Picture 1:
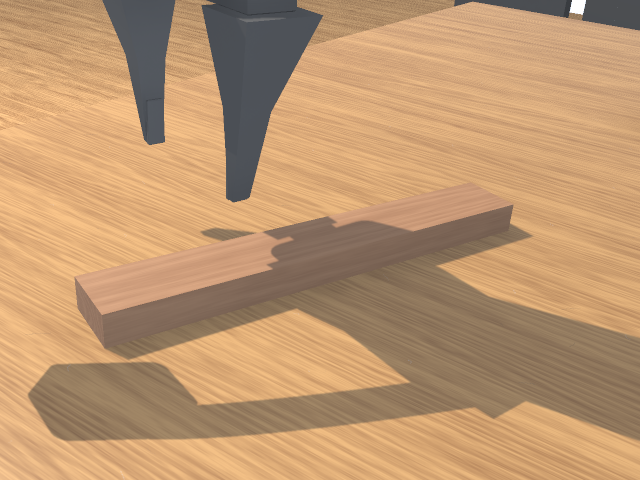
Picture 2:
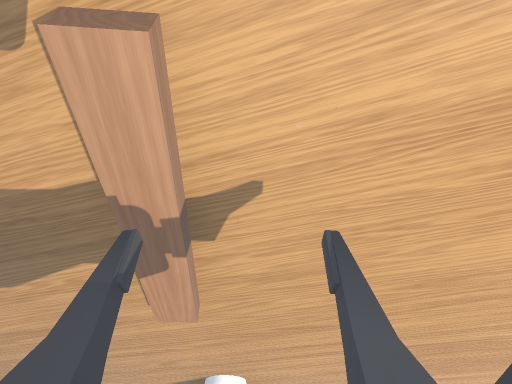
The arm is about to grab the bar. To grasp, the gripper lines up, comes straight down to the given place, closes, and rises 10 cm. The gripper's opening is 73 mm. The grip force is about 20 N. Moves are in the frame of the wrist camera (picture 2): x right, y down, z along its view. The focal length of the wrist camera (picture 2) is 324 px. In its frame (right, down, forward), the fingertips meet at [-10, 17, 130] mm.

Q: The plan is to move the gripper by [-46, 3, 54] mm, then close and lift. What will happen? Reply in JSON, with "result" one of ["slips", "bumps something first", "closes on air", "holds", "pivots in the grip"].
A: {"result": "holds"}
